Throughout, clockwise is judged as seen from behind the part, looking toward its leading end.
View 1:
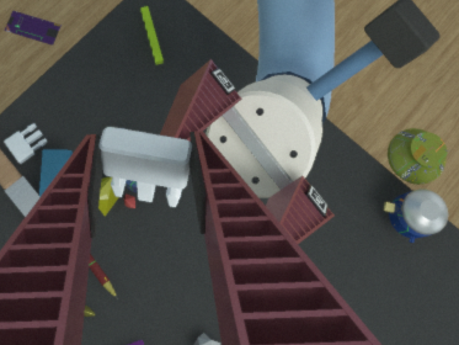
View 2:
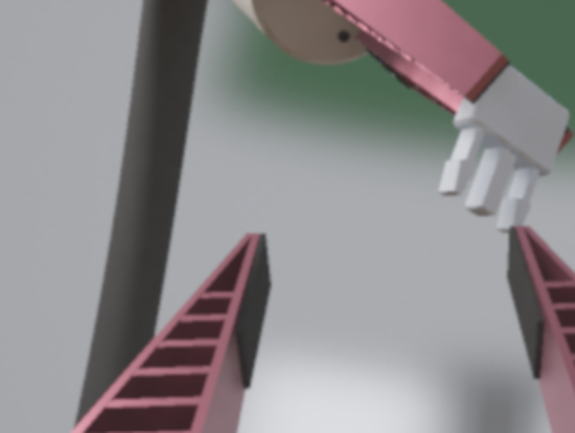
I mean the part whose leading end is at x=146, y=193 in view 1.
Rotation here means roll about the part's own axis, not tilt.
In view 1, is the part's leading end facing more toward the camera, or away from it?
Away

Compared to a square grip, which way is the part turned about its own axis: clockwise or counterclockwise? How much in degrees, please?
Clockwise, 14°
